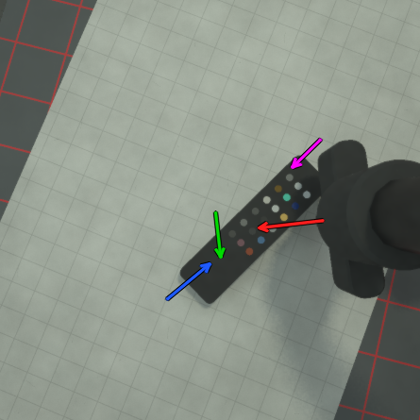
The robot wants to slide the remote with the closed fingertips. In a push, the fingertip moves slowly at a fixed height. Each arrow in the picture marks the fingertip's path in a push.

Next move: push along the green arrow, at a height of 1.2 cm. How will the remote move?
It slides, and turns counterclockwise by about 15° (seen from above).
